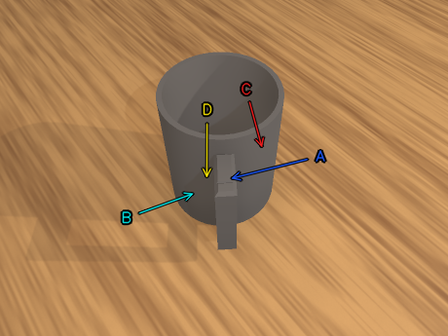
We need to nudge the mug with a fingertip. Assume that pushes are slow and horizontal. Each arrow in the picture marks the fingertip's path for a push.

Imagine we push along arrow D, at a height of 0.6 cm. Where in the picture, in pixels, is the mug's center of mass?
(222, 154)

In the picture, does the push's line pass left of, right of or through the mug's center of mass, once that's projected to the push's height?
Left of it

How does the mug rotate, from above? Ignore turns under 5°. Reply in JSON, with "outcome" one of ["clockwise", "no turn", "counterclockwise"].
{"outcome": "counterclockwise"}
